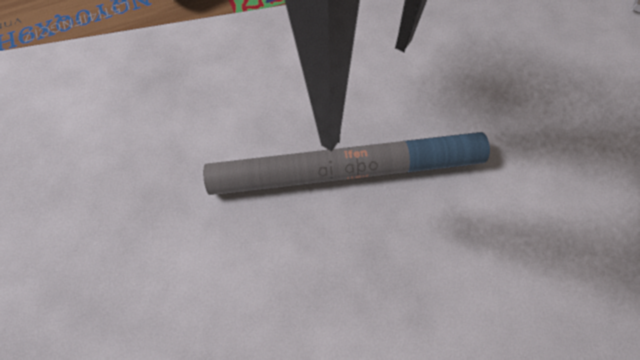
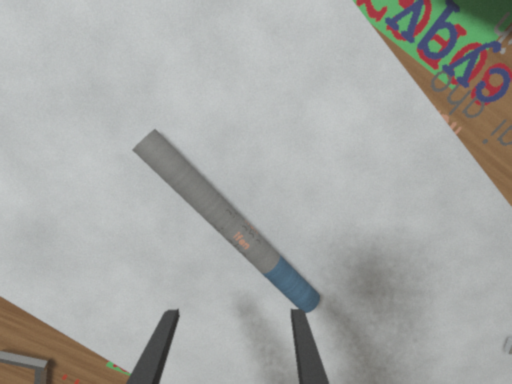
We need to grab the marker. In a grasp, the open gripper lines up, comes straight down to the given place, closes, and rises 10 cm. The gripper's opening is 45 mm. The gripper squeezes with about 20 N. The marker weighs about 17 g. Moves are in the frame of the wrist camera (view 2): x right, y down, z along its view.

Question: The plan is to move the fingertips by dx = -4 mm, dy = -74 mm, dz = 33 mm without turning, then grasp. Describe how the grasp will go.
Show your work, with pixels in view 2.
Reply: Open fingertips: (187, 142) and (275, 141)
Their height above the table: 8 mm
Way in: clear.
Between the pads: nothing. They close 10 mm to the side of it.
Answer: The fingers miss it, and close on air.
